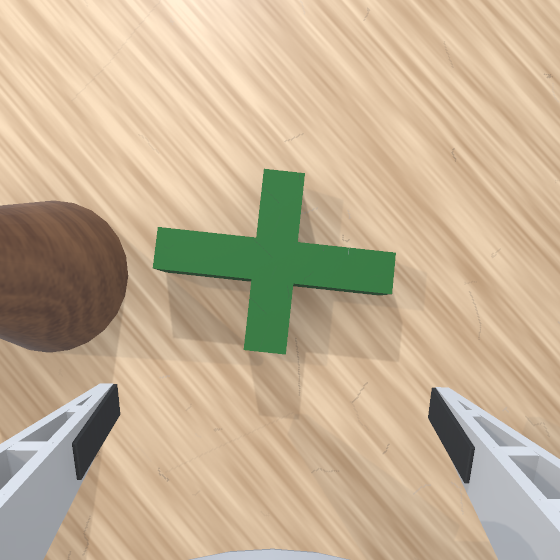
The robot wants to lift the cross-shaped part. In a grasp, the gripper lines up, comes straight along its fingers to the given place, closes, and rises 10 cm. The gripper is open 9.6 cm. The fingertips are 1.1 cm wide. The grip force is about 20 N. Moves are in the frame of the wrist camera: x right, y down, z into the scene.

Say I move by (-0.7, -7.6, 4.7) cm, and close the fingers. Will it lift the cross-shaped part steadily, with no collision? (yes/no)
no

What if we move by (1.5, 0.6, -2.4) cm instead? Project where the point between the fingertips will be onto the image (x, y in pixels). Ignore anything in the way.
(332, 452)
